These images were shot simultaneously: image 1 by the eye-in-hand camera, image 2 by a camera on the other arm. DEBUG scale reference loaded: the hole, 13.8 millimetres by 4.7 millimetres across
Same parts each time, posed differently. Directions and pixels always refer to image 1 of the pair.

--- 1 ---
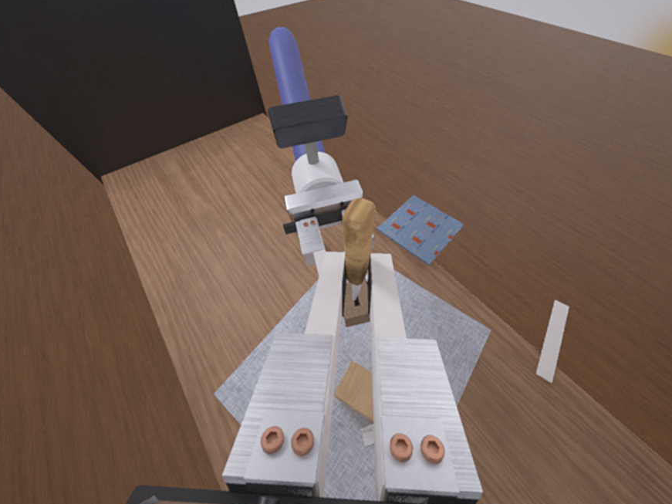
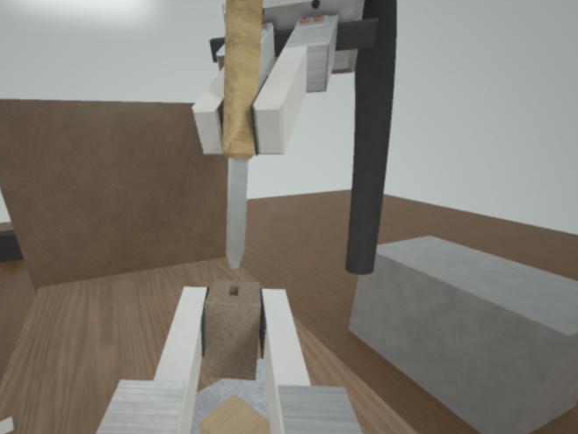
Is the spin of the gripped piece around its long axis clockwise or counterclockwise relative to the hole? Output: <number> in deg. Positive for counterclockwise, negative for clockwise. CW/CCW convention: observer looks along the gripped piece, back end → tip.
-40

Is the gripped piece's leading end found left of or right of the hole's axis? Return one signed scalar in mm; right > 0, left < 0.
0

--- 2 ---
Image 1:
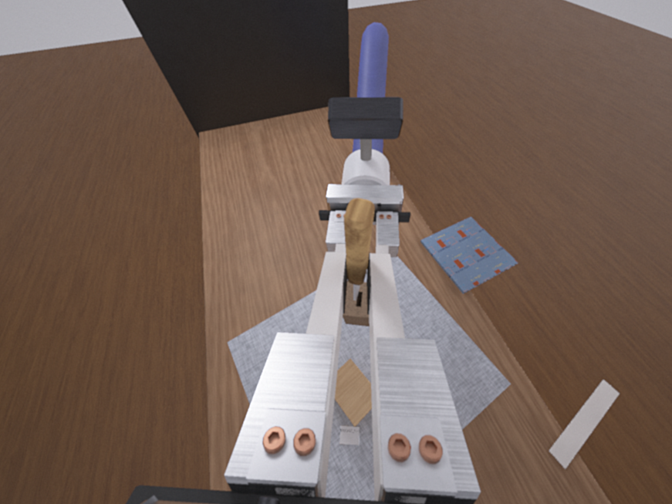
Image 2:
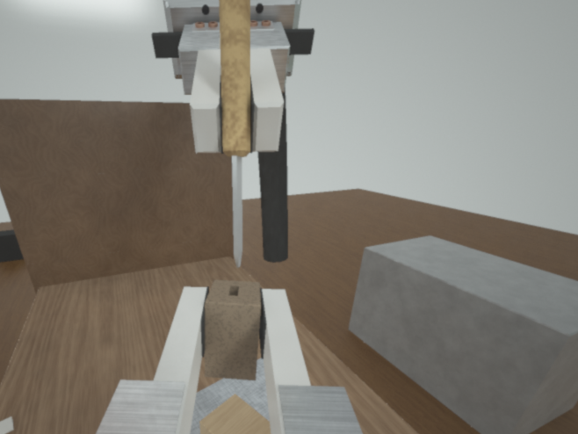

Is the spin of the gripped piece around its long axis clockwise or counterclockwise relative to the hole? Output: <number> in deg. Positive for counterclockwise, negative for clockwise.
-9

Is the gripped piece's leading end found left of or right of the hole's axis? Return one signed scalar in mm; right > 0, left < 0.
-2

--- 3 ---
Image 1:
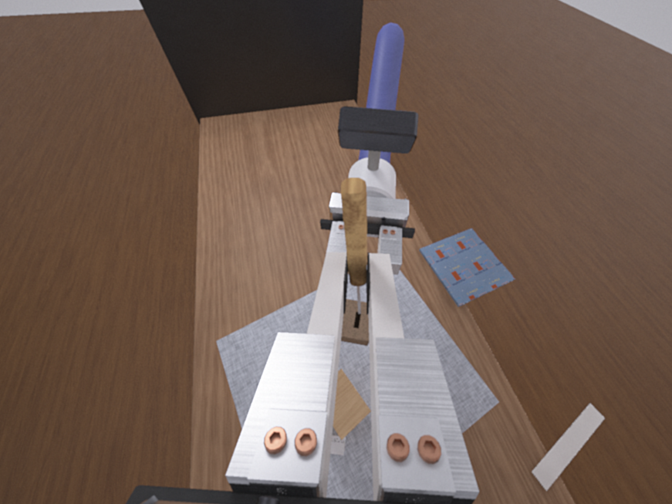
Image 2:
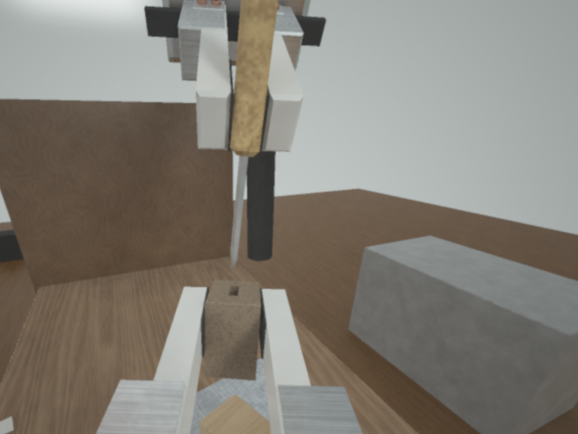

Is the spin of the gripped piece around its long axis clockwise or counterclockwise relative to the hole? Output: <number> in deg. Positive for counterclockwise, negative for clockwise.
10

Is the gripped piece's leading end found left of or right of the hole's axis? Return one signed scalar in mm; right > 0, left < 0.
2

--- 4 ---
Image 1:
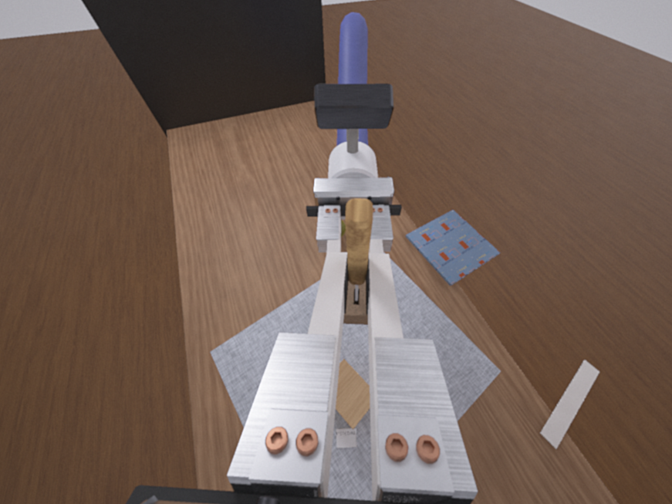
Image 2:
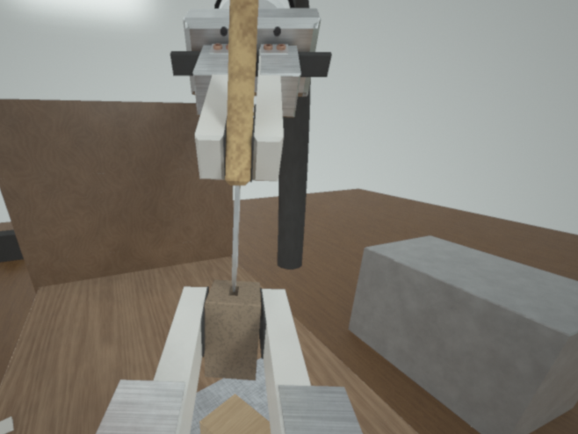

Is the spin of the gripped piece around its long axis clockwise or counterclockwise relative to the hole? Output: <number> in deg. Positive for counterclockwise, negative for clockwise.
0

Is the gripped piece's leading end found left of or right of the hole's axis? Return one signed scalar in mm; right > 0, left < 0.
0

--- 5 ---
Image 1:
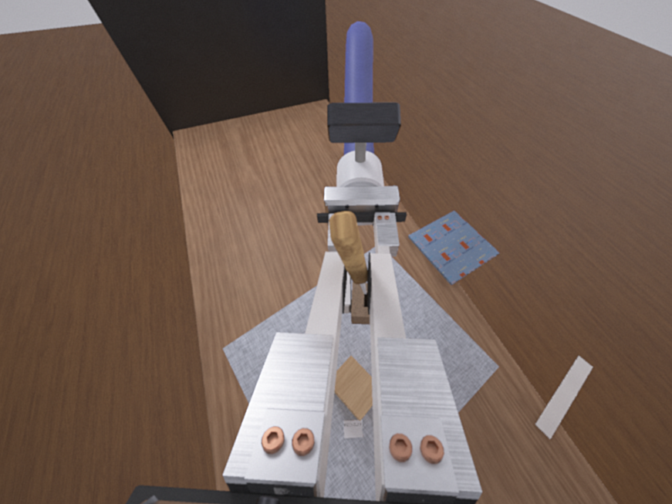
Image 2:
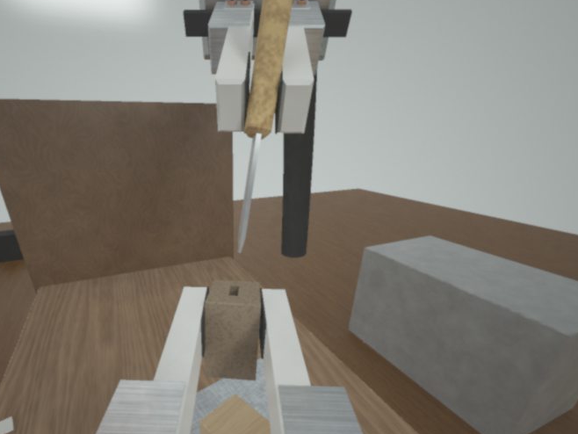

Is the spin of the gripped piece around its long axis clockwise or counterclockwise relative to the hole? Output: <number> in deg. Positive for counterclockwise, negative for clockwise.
9

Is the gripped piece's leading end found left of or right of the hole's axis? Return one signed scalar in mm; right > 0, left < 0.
-2

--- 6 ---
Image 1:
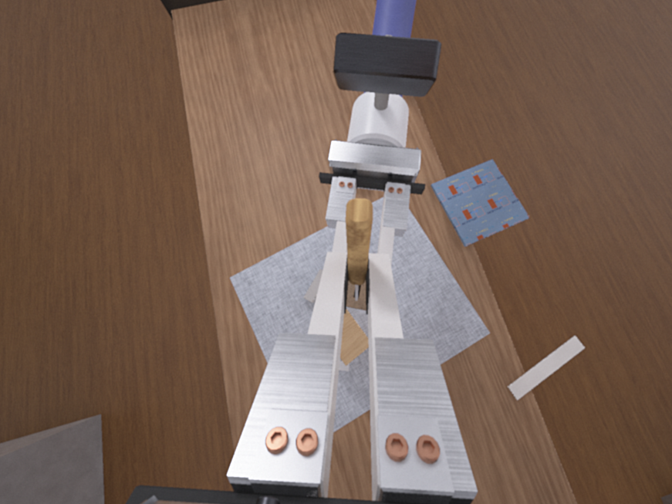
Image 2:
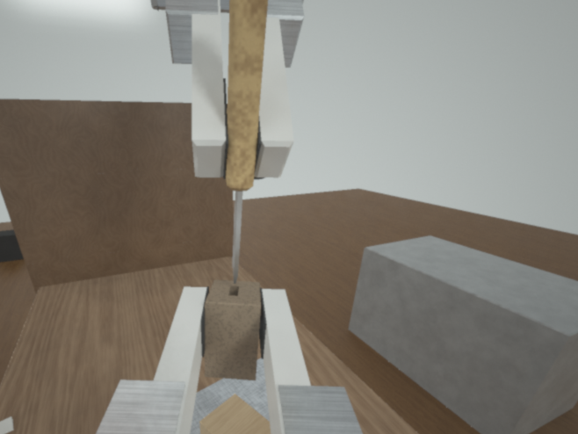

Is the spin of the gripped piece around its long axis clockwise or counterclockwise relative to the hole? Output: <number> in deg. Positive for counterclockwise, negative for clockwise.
9

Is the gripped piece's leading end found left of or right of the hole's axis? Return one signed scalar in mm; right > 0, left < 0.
-1
